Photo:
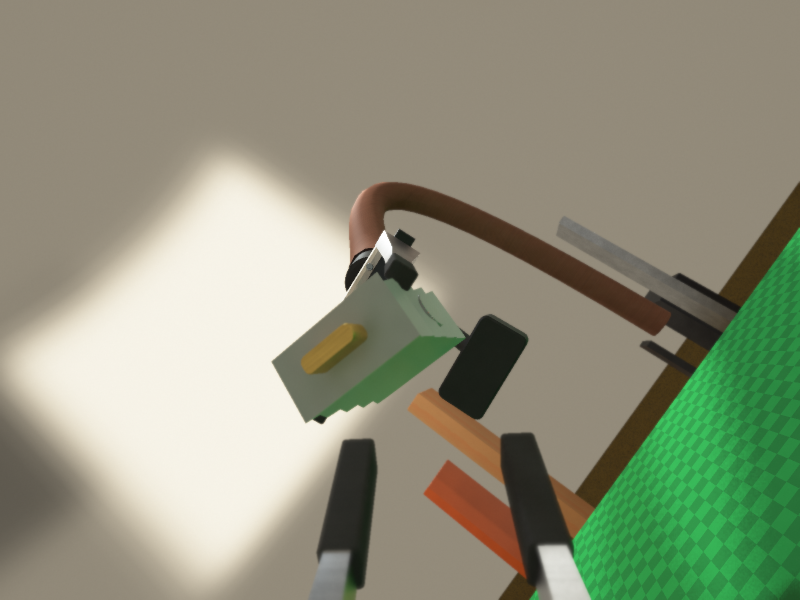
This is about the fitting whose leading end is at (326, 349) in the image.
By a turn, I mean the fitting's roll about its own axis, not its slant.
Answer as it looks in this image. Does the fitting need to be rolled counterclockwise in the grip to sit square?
yes

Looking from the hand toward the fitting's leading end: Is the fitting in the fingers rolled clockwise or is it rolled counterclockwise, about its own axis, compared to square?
counterclockwise
